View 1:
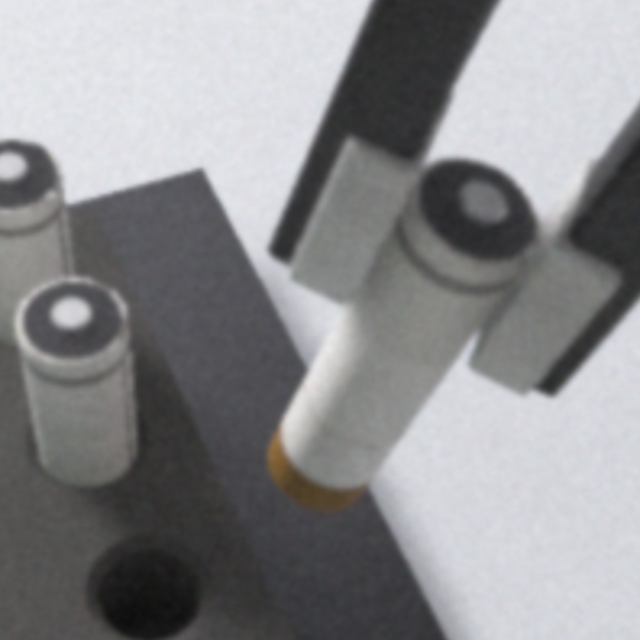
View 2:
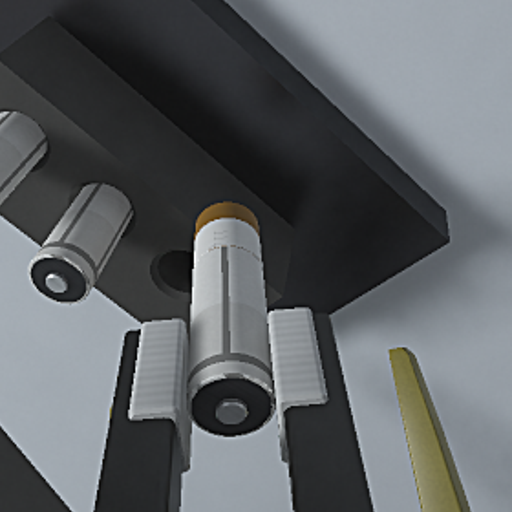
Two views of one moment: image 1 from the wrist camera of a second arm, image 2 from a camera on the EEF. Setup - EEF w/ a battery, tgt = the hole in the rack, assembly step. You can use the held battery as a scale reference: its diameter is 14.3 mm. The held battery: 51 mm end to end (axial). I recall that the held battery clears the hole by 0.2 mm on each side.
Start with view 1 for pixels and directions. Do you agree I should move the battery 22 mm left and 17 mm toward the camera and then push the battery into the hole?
No. Swing the battery's back end 13° left, pivoting on its tip. Then make that move, and push it straight in.
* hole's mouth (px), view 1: (149, 590)
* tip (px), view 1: (317, 467)
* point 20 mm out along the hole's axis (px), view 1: (145, 511)
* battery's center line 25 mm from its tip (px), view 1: (385, 358)
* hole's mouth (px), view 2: (182, 276)
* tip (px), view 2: (226, 227)
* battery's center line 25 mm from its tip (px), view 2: (228, 301)
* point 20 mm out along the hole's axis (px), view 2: (160, 334)
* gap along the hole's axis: 8 mm
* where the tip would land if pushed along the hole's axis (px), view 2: (233, 208)
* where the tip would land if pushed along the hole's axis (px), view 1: (312, 498)
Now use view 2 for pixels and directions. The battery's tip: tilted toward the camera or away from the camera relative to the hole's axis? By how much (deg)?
away, 8°
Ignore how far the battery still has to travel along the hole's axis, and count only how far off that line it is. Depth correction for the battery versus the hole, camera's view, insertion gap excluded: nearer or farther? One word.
farther
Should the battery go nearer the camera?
No
